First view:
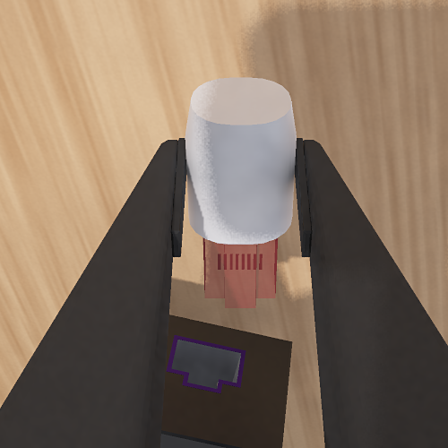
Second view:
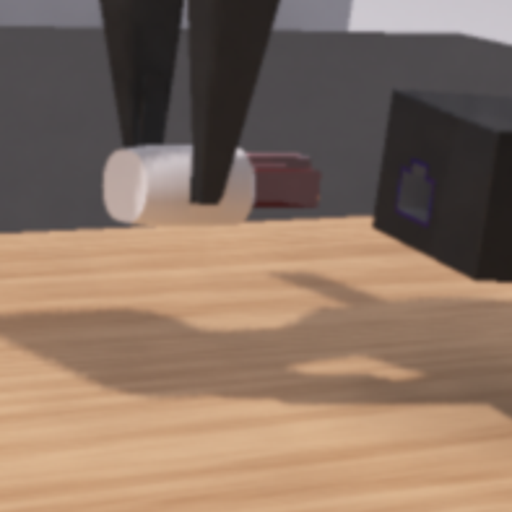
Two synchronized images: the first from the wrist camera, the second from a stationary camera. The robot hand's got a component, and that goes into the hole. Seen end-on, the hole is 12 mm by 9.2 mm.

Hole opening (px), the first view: (206, 360)
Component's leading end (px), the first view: (240, 285)
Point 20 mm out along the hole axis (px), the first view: (226, 286)
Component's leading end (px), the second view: (301, 186)
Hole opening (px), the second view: (414, 196)
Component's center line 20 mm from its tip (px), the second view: (206, 186)
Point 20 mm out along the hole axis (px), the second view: (312, 190)
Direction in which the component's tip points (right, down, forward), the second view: [0.89, -0.02, 0.45]
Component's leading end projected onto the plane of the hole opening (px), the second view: (409, 192)
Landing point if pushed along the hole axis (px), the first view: (218, 364)
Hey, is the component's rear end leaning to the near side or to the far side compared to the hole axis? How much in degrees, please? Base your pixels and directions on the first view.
0 deg
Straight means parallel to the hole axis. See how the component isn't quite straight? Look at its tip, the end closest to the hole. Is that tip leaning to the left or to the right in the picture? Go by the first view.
Right
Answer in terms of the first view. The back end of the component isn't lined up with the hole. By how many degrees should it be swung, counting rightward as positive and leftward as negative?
+11°
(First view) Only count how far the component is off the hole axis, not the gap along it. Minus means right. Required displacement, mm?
2 mm
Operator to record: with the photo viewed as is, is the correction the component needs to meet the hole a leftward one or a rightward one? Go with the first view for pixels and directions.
Leftward
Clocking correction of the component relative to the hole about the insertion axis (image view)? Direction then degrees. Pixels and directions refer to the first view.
CW 7 deg
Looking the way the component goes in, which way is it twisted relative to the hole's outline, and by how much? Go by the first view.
Counterclockwise, 7°
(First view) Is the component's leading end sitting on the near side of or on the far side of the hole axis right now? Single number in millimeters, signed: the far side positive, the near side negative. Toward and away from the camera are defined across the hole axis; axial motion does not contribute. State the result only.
0
